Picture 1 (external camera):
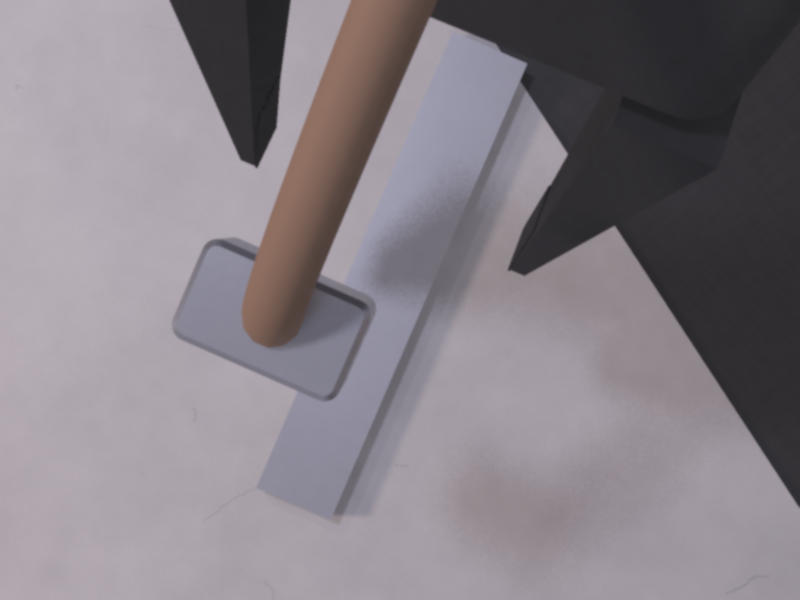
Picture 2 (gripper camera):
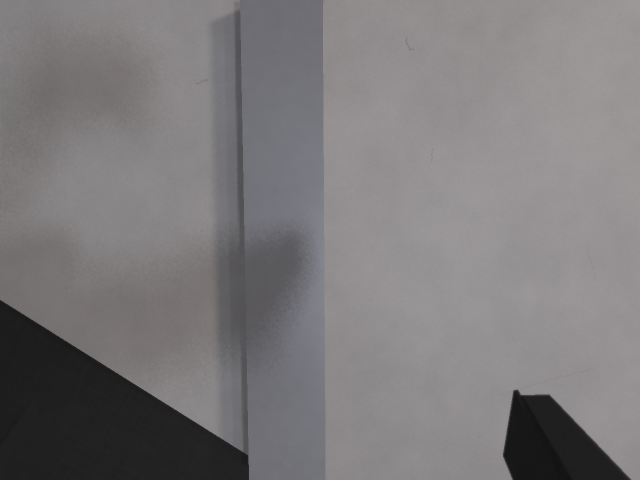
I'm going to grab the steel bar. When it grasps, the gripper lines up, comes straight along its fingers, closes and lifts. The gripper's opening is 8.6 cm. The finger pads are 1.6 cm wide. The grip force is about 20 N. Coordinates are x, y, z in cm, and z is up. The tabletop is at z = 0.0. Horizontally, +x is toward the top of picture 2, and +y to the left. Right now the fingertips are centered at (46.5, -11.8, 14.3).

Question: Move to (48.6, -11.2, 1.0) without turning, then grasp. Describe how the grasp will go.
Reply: It's held firmly, and lifts cleanly.

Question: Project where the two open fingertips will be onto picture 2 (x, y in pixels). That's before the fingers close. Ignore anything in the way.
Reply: (192, 249) and (387, 244)

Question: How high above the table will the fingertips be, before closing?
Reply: 1.0 cm

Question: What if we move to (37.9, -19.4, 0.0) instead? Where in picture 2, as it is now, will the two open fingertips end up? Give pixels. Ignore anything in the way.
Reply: (375, 472) and (557, 468)

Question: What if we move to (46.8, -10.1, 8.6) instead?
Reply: (92, 337) and (381, 330)

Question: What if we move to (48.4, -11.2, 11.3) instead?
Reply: (83, 301) and (439, 292)

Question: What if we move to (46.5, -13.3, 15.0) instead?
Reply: (110, 452) and (609, 441)

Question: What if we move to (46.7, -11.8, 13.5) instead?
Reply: (68, 406) and (492, 396)
